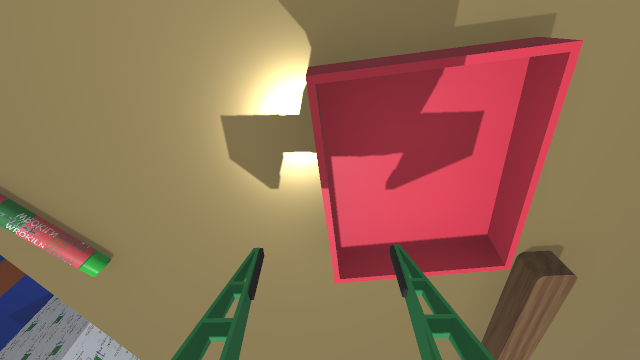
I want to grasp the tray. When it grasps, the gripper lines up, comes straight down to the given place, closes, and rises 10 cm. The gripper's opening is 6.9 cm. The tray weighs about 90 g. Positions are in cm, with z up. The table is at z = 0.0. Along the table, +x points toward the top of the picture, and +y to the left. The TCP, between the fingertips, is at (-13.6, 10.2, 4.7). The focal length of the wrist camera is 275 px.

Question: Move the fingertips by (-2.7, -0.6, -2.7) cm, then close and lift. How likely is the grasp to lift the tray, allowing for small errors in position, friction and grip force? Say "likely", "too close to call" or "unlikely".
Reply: likely

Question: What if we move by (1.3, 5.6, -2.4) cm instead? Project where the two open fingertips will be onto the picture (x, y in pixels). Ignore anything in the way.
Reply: (176, 206) and (290, 204)

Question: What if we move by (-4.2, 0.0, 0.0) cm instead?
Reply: (270, 300) and (380, 298)
